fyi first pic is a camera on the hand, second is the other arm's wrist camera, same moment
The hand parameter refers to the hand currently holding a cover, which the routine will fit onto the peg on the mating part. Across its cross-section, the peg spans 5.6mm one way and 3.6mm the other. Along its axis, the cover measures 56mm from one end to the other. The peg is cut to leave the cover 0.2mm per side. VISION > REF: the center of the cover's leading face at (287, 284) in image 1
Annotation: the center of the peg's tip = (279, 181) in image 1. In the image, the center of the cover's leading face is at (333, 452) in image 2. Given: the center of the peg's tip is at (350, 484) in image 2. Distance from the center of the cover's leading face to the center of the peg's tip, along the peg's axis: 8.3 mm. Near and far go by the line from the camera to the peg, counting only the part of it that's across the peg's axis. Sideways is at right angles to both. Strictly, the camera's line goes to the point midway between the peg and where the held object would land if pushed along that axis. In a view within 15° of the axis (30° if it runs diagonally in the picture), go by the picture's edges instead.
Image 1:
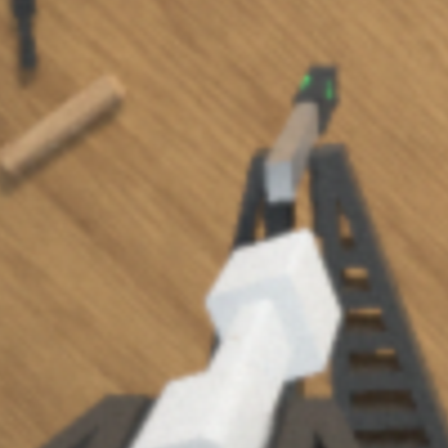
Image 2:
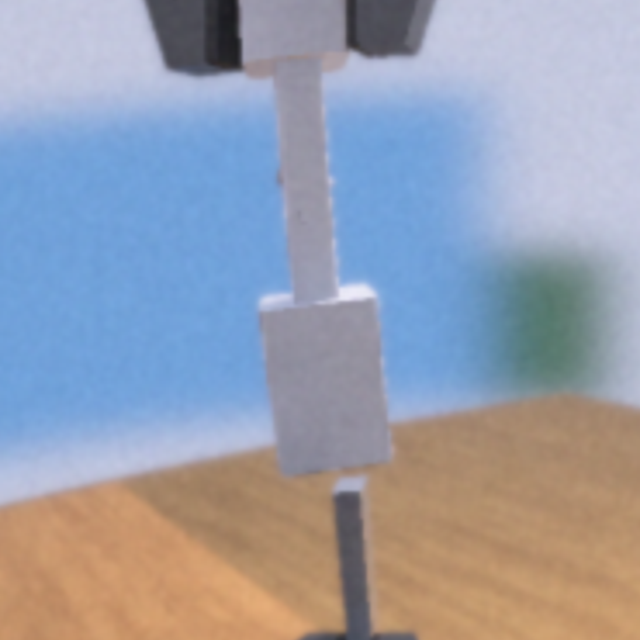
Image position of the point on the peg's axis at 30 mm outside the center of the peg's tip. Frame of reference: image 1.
(247, 251)
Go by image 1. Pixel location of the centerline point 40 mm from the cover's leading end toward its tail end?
(227, 421)
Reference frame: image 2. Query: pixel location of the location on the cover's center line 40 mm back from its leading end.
(297, 76)
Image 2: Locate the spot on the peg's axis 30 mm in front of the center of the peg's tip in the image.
(336, 242)
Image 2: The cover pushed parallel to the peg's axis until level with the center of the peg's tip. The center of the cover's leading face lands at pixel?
(339, 523)
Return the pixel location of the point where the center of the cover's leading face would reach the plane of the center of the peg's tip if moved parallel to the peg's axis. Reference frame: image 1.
(293, 263)
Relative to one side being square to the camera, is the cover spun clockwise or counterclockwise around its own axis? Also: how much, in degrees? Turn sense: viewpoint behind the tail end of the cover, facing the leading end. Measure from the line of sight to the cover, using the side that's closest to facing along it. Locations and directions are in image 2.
Counterclockwise, 1°
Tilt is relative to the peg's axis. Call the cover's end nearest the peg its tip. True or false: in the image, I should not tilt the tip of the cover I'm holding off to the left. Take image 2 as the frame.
False
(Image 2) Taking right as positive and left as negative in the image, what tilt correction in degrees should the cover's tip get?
-3°
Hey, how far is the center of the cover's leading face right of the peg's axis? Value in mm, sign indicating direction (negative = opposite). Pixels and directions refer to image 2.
-1.7
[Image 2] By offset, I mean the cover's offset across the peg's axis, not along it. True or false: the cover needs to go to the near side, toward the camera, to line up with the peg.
False
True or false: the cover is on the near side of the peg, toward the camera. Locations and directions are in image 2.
True
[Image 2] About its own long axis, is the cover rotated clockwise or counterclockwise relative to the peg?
Counterclockwise
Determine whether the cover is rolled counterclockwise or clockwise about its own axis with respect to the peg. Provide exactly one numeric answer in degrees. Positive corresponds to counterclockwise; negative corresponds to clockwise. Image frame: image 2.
15
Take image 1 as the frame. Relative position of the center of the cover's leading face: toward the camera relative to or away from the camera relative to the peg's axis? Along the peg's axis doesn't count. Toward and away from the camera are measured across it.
Away
